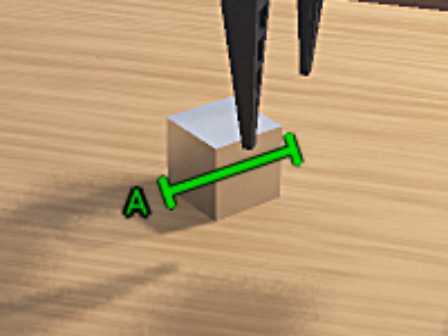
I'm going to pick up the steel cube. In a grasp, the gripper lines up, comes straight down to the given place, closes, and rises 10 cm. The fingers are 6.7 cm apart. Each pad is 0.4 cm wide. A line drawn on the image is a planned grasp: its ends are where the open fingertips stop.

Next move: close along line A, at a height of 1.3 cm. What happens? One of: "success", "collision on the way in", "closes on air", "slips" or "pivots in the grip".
success
